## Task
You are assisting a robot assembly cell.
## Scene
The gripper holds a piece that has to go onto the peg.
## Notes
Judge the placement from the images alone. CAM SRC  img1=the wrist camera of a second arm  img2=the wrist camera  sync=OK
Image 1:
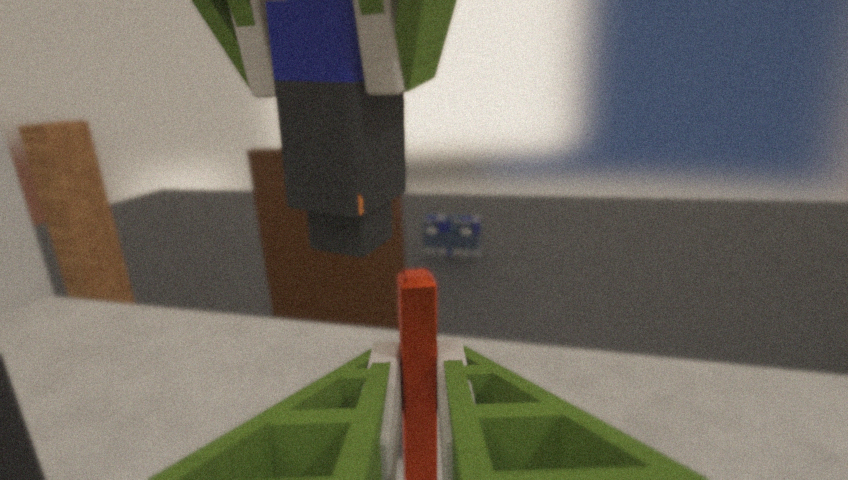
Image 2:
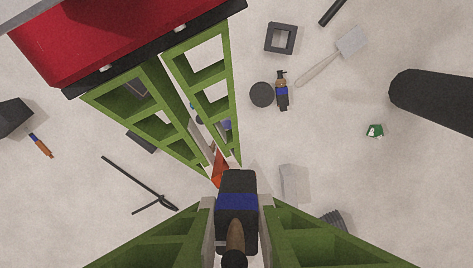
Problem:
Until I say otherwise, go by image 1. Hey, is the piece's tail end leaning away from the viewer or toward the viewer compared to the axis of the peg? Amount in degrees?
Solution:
toward, 3°
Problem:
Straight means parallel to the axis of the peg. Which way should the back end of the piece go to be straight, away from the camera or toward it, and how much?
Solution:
Away from the camera, 3 degrees.
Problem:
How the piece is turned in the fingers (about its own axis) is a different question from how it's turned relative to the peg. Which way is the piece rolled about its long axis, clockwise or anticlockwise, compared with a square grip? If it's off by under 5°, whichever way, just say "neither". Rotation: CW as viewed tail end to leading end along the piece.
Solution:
neither
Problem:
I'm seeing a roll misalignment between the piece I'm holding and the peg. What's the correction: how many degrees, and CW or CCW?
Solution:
33° CCW
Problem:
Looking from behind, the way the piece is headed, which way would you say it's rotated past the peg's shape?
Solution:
Clockwise.
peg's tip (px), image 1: (416, 273)
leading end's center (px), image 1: (352, 242)
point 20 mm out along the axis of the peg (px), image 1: (414, 159)
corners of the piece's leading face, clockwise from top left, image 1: (308, 248), (343, 228), (394, 237), (363, 259)
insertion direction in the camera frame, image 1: [0.01, 0.95, 0.31]
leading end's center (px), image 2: (239, 179)
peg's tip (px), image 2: (219, 182)
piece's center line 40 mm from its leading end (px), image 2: (236, 239)
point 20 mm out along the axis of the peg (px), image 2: (215, 207)
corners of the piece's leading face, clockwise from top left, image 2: (227, 168), (251, 169), (251, 190), (228, 190)
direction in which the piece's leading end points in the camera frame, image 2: [0.04, -0.30, 0.95]
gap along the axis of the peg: 0.0059 m
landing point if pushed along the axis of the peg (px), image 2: (239, 173)
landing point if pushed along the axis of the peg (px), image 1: (354, 274)
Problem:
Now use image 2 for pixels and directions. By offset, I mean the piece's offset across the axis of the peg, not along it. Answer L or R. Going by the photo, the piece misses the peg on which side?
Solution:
R
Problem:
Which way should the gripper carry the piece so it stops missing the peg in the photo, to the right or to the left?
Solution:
It should carry it to the left.
